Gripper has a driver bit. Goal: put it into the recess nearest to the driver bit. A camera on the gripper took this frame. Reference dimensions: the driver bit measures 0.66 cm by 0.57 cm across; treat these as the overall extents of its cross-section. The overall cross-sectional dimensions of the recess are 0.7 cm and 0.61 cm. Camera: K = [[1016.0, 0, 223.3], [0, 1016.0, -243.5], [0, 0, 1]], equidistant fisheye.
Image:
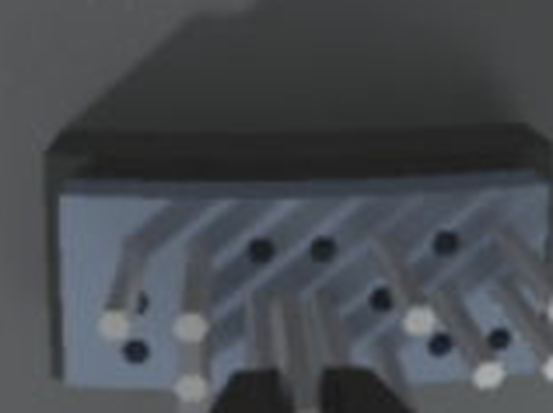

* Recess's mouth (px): (260, 250)
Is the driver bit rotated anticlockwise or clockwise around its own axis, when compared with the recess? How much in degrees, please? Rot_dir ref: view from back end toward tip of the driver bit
Unclear from this view: probably between 12.0° clockwise and 18.0° anticlockwise. I'd look again from closer, or from another side.
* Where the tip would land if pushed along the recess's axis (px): (279, 253)
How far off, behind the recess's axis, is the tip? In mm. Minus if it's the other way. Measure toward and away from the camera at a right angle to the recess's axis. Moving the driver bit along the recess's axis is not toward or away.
1
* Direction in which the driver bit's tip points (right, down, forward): [0.00, 0.14, 0.99]
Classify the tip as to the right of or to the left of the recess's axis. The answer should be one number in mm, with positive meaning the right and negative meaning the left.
4
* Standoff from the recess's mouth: 29 mm
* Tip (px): (287, 303)
